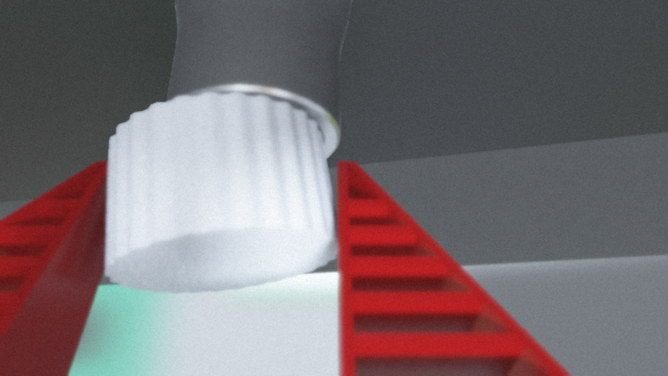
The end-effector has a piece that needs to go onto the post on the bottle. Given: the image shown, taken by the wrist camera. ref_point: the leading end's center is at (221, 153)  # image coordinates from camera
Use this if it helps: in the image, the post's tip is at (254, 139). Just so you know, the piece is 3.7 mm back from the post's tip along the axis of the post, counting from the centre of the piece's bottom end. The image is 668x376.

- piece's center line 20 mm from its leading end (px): (229, 245)
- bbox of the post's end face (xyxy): [167, 91, 336, 174]
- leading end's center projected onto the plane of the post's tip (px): (223, 137)
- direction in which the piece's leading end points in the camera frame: [-0.17, -0.91, 0.39]

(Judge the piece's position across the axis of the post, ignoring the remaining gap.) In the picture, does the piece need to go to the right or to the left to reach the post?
It needs to go to the right.

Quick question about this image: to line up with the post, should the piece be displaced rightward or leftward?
It should be displaced rightward.
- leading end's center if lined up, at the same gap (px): (252, 155)
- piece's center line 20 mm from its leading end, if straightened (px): (211, 246)

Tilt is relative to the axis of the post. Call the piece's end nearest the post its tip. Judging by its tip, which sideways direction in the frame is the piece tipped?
Left
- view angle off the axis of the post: 61.2°
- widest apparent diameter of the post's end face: 170 px
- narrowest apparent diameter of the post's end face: 82 px
